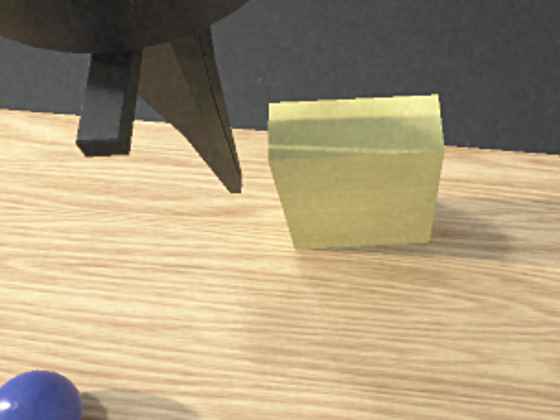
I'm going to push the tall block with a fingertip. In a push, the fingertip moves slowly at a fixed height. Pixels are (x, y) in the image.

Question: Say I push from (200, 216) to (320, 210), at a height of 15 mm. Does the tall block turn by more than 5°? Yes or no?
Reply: No
